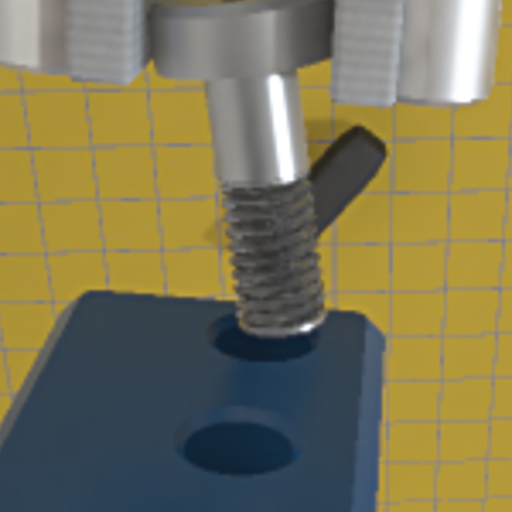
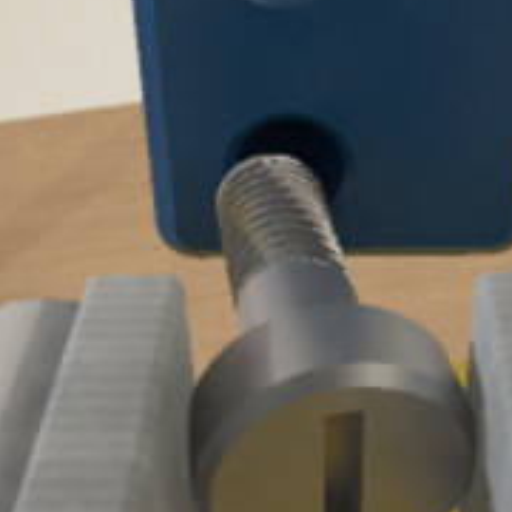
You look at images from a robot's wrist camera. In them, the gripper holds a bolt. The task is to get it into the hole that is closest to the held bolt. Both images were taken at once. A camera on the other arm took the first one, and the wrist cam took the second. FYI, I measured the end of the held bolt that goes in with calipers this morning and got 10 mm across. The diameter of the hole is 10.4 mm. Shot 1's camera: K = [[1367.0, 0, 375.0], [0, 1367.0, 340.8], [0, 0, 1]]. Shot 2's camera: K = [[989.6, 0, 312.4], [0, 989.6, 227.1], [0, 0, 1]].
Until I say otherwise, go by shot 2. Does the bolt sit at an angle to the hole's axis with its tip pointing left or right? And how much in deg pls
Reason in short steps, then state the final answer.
Tip at (268, 198)
30 mm back along its center line: (327, 427)
If it were straight, that would be at (246, 405)
The difference has a component of 83.3 px right
At about 14.82 px/mm, that's 83.3 / 14.82 = 5.6 mm
Its back end leans asin(5.6 / 30) = 11° that way, so its tip points left
So: left, 11 degrees
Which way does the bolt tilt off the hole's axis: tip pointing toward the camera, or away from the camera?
toward
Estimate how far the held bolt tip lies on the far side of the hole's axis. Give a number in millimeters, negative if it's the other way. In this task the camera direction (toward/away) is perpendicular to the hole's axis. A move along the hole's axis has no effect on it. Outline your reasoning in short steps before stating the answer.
Shot 2: tip at (268, 198), hole at (289, 174)
Shot 1: tip at (283, 320), hole at (263, 335)
Let g be the gap along the axis, d the offset away from shot 2's camera, and s the offset to the right in shot 2
s ≈ -1.8 mm
In shot 2 it looks 2.3 mm out along the axis: 0.44 g + 0.9 d + 0.02 s = 2.3
In shot 1 it looks 1.7 mm out along the axis: 0.89 g + 0.44 d + 0.09 s = 1.7
Solving: g = 1.1 mm, d = 2.1 mm
So: 2.1
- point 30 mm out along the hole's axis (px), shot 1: (275, 64)
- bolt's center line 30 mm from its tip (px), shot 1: (246, 45)
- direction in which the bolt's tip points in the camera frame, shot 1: [0.10, 0.92, 0.37]
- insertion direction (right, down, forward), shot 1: [-0.08, 0.89, 0.45]
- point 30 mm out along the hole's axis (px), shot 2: (276, 372)
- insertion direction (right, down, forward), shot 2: [0.01, -0.49, 0.87]
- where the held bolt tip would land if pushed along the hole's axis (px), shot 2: (268, 193)
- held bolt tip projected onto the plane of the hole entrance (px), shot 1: (283, 329)
